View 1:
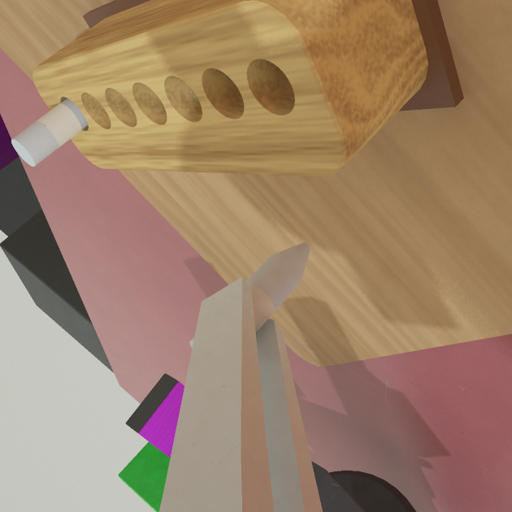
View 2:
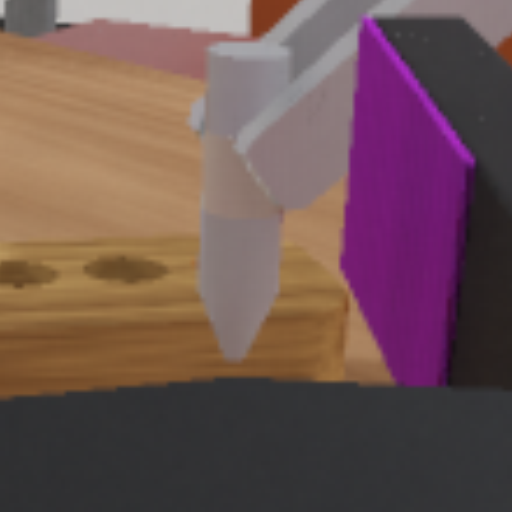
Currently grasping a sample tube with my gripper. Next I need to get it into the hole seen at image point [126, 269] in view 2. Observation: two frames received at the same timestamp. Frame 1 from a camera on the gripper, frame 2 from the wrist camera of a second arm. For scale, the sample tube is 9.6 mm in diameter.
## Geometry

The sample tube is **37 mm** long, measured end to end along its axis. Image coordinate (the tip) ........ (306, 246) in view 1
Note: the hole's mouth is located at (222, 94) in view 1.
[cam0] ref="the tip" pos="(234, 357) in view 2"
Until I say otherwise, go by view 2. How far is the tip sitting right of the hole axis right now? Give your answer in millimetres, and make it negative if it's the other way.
+14.2

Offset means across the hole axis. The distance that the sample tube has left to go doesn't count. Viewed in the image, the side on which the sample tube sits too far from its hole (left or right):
Right
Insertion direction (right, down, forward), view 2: [-0.01, 0.98, 0.22]
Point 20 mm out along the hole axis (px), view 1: (157, 149)
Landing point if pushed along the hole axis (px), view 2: (233, 368)

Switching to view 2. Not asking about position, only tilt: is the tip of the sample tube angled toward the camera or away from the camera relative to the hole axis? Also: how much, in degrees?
0.7° away

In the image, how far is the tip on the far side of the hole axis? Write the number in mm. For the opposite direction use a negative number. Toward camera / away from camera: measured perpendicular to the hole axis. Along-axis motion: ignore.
-37.6
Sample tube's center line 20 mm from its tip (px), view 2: (242, 195)

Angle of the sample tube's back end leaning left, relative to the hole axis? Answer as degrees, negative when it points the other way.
-0.3
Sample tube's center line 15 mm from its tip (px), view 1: (268, 288)
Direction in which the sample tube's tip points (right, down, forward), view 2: [-0.01, 0.97, 0.23]
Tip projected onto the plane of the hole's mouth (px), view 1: (310, 242)
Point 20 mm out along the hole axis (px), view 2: (130, 128)
